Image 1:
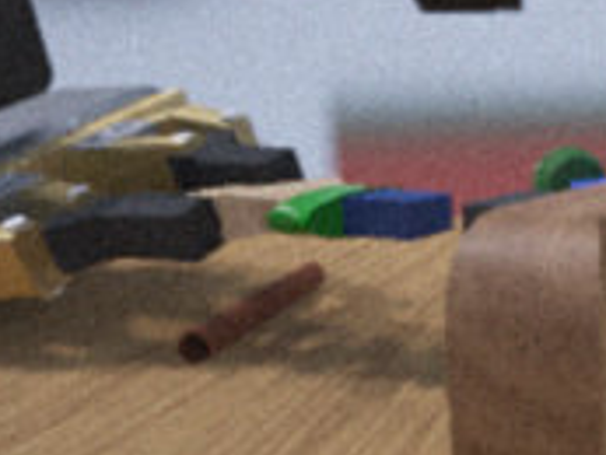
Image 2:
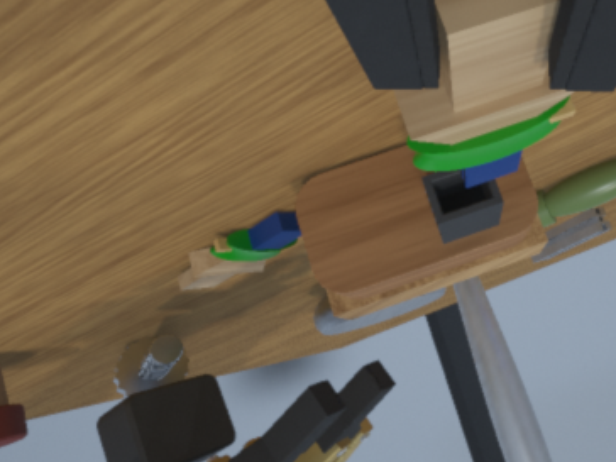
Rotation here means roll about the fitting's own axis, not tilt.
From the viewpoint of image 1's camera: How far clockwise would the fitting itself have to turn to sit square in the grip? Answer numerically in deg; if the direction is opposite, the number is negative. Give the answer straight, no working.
-20
